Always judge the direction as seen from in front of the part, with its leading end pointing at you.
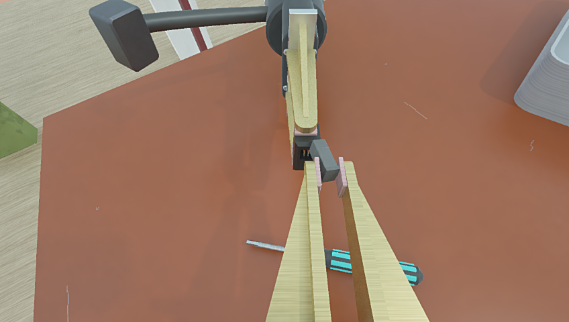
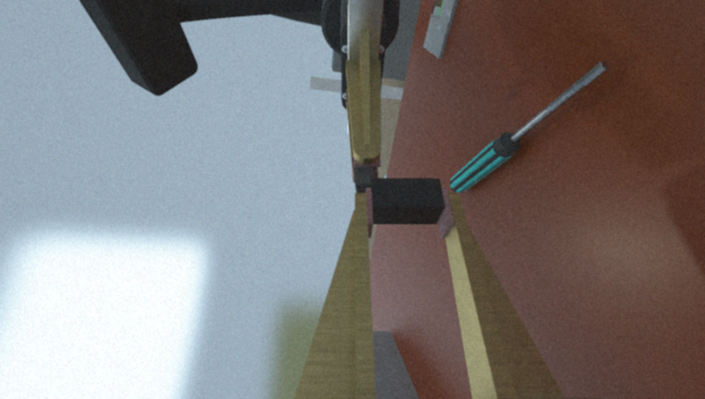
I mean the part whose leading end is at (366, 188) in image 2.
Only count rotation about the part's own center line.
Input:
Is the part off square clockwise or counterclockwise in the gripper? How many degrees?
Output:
counterclockwise, 8°
